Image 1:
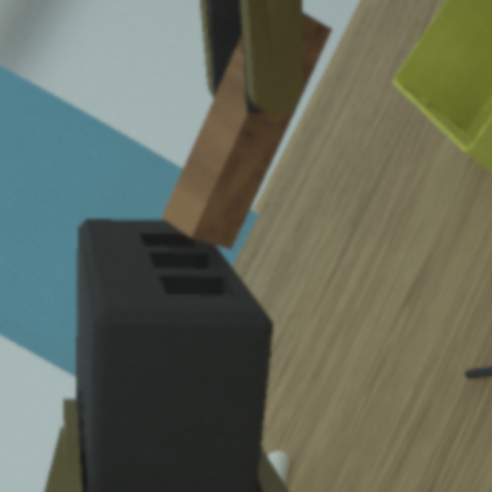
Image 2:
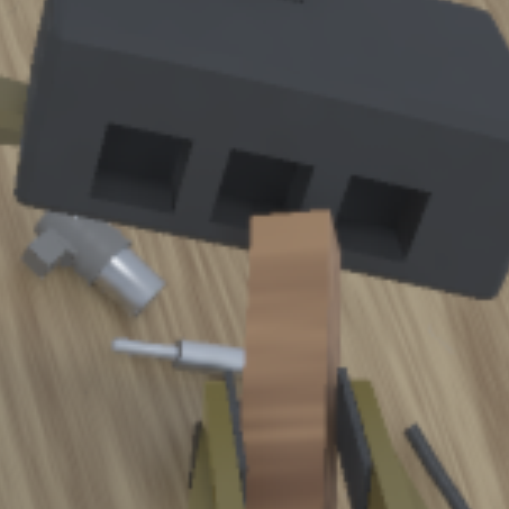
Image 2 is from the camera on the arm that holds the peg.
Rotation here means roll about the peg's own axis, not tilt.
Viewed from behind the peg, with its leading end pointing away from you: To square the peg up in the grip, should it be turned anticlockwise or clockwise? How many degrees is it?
Clockwise, 15.2 degrees
